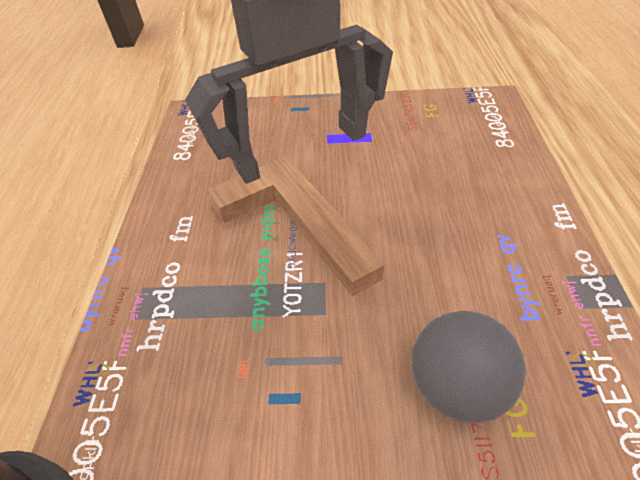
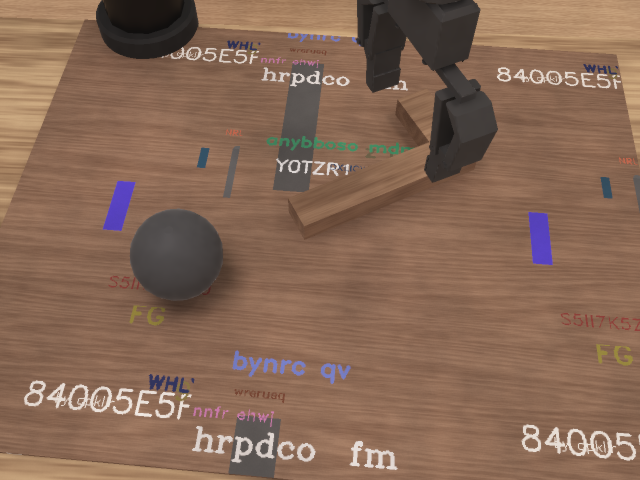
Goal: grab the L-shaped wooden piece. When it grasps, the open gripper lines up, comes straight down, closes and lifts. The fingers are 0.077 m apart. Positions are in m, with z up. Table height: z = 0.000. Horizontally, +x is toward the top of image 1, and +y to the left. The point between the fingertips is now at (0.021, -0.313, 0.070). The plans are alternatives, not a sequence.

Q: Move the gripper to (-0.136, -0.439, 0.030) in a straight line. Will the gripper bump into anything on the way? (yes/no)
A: yes

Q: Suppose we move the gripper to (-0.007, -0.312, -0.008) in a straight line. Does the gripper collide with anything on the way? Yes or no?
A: Yes

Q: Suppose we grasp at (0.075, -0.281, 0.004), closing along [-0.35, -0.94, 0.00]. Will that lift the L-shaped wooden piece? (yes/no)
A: no

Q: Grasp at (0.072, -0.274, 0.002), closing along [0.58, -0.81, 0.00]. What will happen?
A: A finger hits the L-shaped wooden piece on the way in.

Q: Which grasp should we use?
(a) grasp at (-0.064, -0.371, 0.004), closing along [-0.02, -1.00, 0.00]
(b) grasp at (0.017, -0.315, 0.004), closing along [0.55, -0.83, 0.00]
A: (b)

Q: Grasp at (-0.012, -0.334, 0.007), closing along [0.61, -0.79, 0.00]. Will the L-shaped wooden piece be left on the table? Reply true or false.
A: false
